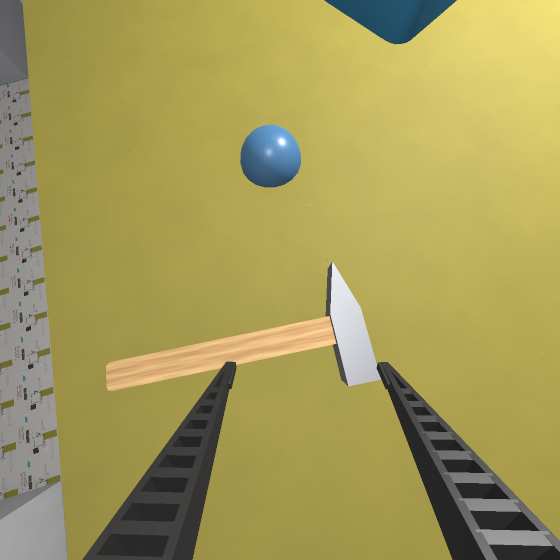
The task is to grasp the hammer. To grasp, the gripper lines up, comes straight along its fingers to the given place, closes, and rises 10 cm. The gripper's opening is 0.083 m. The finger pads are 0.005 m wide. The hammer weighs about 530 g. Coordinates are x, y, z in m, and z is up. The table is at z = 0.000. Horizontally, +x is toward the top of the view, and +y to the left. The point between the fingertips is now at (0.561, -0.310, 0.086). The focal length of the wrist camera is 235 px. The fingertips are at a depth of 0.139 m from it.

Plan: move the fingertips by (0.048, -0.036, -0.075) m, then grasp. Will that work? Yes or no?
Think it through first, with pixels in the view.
Open fingertips: (292, 300) and (381, 299)
Their height above the table: 0.011 m
Way in: clear.
The fingers overlap it by 0.022 m from their tips.
Width at the pads: 0.026 m
Once gripped, the pads press on it about 10° from head-on.
Weight: about 530 g
Center of mass: (332, 333)
The pads can hold that.
Answer: Yes
